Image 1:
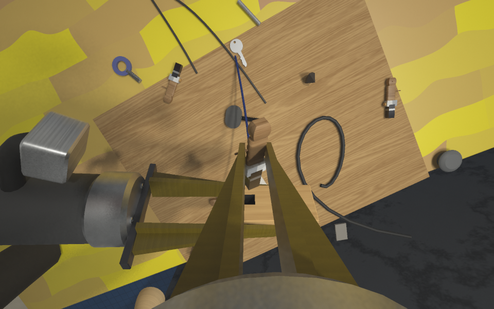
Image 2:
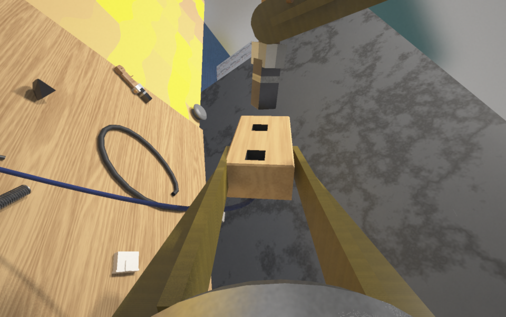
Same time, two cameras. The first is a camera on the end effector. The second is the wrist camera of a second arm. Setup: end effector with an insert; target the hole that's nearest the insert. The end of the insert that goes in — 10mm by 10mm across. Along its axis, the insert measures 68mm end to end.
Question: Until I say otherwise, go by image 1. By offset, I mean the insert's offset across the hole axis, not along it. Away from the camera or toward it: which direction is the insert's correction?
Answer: Away from the camera.
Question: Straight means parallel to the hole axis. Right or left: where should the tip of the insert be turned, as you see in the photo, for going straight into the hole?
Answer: right
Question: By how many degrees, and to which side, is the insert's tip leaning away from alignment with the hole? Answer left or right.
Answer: 5 degrees, left
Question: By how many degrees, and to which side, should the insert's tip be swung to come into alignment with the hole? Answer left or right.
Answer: 5 degrees, right
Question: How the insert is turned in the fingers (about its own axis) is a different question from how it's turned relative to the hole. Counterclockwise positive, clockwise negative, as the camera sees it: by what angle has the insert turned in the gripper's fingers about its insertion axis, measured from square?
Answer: 28°
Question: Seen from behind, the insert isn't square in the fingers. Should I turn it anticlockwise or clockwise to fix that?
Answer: clockwise
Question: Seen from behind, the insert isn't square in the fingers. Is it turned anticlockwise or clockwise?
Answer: anticlockwise
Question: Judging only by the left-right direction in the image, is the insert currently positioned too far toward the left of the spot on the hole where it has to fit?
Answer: No
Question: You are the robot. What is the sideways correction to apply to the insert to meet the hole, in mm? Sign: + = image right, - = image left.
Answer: -2.1 mm
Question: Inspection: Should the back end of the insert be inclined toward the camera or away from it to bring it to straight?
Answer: The back end should be inclined 5° away from the camera.
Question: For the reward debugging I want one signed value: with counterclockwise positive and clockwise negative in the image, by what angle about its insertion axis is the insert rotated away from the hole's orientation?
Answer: 28°
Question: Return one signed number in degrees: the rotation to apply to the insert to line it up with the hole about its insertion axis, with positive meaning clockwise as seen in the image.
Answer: 28
